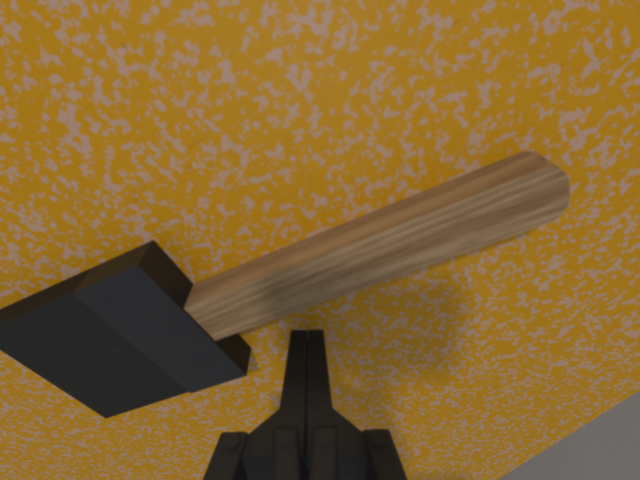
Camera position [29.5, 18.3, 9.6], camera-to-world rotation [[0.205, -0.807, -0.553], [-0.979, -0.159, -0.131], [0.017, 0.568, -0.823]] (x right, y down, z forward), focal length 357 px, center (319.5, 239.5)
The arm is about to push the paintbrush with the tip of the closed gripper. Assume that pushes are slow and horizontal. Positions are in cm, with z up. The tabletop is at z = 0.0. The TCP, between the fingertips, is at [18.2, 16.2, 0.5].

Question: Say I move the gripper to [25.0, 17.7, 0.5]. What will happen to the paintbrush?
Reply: It slides, and turns counterclockwise by about 25° (seen from above).

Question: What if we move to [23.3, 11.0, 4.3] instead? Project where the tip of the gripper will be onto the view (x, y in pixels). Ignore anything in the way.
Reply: [555, 365]

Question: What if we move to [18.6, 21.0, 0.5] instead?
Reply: [181, 325]
